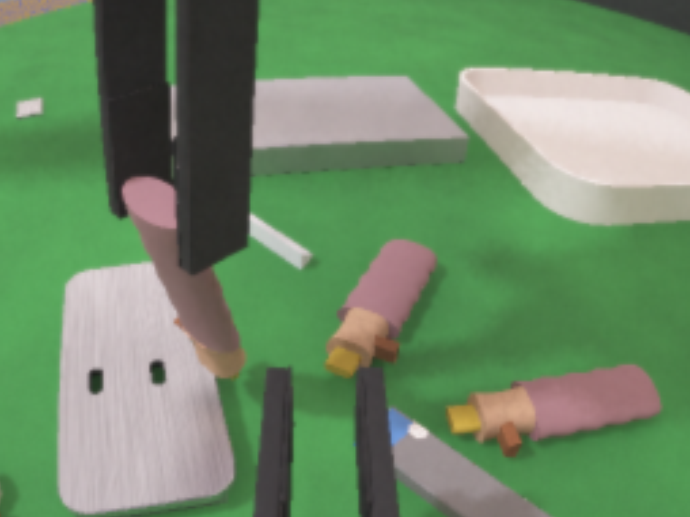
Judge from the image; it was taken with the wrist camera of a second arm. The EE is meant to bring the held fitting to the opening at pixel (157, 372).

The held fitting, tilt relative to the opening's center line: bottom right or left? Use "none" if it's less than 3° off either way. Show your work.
Bottom at (227, 369)
50 mm back along its center line: (180, 260)
If it were straight, that would be at (216, 221)
The difference has a component of 41.9 px left
At about 4.38 px/mm, that's 41.9 / 4.38 = 9.6 mm
Its back end leans asin(9.6 / 50) = 11° that way, so its bottom points right
Answer: Right

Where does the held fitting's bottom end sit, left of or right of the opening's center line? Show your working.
Bottom at (227, 369), opening at (157, 372)
Gap along the axis ≈ 1.9 mm
Pushed straight in, it lands at (227, 373)
Its miss has a component of 69.1 px right
Scale that way ≈ 3.44 px/mm
Offset = 69.1 / 3.44 = 20.1 mm
Answer: Right

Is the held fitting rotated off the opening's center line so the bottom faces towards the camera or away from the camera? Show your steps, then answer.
If it were straight, the held fitting would be seen about 43° from end-on
It's seen about 31° from end-on
Its back end leans 43 - 31 = 12° towards the camera, so its bottom points away from the camera
Answer: Away

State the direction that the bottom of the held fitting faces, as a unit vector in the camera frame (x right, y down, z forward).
[0.09, 0.63, 0.77]
